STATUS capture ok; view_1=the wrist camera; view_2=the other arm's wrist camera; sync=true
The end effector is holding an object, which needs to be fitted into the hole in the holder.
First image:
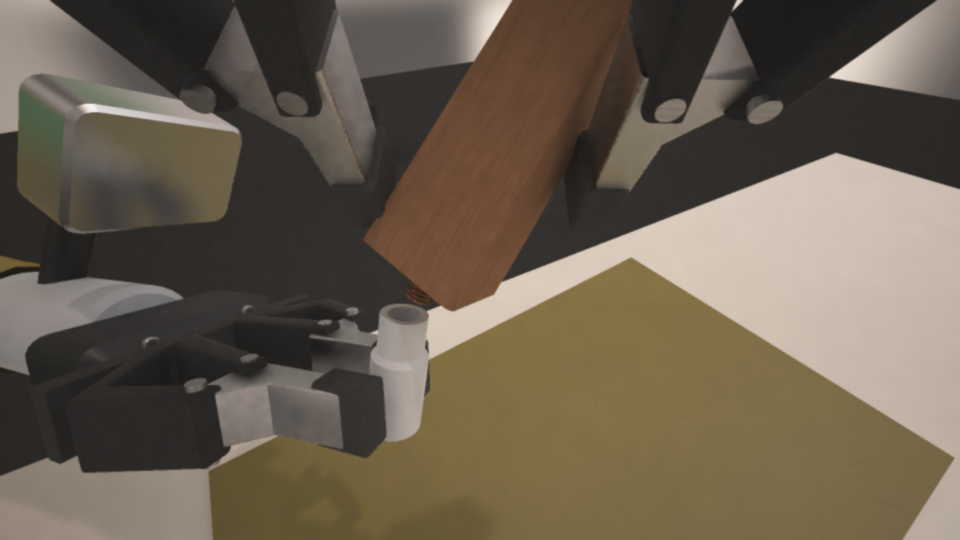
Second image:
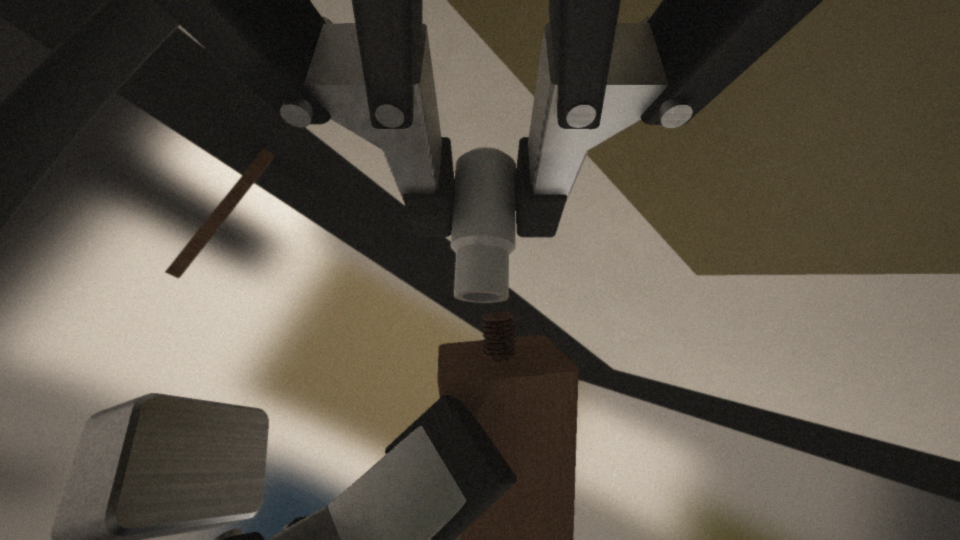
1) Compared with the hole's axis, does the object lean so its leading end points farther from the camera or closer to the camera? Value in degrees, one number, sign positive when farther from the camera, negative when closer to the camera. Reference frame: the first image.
+5

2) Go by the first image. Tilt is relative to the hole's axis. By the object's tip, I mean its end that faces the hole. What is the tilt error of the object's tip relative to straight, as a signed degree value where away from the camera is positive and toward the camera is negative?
+5°

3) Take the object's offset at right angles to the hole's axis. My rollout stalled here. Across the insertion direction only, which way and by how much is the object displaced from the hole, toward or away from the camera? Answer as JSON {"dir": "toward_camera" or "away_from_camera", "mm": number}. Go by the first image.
{"dir": "away_from_camera", "mm": 3.1}

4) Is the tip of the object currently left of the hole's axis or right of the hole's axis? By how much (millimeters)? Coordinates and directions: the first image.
Right, 2.9 mm

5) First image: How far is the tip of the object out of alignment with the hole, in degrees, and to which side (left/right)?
22 degrees, left

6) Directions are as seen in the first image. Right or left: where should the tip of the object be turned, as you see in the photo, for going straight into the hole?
right
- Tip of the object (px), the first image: x=417, y=296
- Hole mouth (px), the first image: x=404, y=313
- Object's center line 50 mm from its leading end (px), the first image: x=514, y=135
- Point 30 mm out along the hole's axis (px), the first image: x=416, y=205
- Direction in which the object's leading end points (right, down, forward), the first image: [-0.52, 0.80, 0.30]
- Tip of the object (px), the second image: x=497, y=315
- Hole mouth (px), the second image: x=481, y=297
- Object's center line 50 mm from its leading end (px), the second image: x=509, y=509
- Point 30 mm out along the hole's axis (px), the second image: x=476, y=430
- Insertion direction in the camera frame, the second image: [0.04, -0.96, 0.29]
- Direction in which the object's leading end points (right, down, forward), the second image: [-0.06, -0.99, -0.09]
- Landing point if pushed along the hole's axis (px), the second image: x=497, y=298
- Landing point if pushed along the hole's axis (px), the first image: x=415, y=310

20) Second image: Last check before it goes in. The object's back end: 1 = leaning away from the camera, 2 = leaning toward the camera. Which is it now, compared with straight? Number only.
1

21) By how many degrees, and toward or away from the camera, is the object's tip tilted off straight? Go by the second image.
22 degrees, toward the camera.

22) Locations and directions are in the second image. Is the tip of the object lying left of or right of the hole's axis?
Right

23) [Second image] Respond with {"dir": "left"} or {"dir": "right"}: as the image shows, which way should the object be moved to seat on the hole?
{"dir": "left"}
